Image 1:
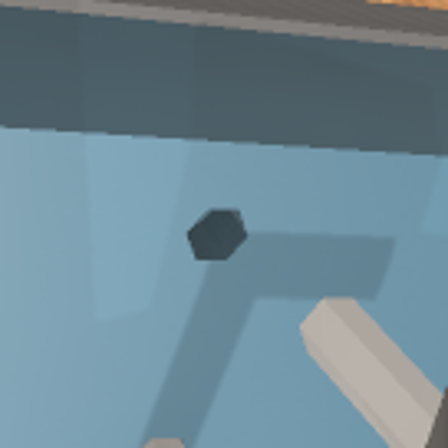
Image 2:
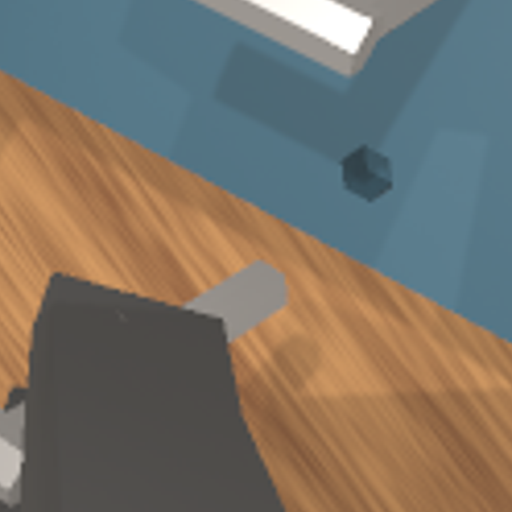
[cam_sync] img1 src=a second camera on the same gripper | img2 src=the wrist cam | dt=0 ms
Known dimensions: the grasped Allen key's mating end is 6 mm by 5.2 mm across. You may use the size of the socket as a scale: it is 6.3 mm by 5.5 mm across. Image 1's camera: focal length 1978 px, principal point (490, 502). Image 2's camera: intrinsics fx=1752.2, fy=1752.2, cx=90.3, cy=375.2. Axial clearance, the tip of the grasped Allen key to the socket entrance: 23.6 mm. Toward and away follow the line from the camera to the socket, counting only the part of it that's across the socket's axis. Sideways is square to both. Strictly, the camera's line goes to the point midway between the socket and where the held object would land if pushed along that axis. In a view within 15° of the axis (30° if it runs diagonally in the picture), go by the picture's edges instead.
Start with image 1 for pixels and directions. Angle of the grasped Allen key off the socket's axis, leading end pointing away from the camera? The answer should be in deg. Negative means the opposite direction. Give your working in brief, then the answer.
Leading end at (327, 322)
10 mm back along its center line: (385, 386)
If it were straight, that would be at (375, 388)
The difference has a component of 5.0 px away from the camera
At about 8.93 px/mm, that's 5.0 / 8.93 = 0.6 mm
Its tail end leans asin(0.6 / 10) = 3° that way, so its leading end points toward the camera
Final answer: -3
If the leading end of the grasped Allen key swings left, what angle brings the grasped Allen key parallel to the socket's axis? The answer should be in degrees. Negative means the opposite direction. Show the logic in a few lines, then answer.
Leading end at (327, 322)
10 mm back along its center line: (385, 386)
If it were straight, that would be at (375, 388)
The difference has a component of 9.9 px right
At about 12.25 px/mm, that's 9.9 / 12.25 = 0.8 mm
Its tail end leans asin(0.8 / 10) = 5° that way, so its leading end points left
Final answer: -5
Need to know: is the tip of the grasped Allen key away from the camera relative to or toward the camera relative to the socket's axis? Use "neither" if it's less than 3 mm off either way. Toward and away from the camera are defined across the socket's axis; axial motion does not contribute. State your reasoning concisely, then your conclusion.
Image 1: leading end at (327, 322), socket at (217, 234)
Image 2: leading end at (264, 287), socket at (366, 173)
Let g be the gap along the axis, d the offset away from image 1's camera, and s the offset to the right in image 1
s ≈ 3.6 mm
In image 1 it looks 11.2 mm out along the axis: 0.6 g + 0.8 d - 0.01 s = 11.2
In image 2 it looks 2.1 mm across the axis (down is positive): -0.92 d - 0.39 s = 2.1
Solving: g = 23.8 mm, d = -3.8 mm
Final answer: toward
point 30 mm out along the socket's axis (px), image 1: (341, 416)
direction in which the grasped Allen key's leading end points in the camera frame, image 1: [-0.52, -0.58, 0.62]
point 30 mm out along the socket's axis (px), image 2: (257, 265)
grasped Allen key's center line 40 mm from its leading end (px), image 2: (29, 437)
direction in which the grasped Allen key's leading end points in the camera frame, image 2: [0.55, -0.34, 0.76]
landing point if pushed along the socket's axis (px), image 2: (348, 214)
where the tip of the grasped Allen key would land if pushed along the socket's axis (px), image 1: (230, 185)
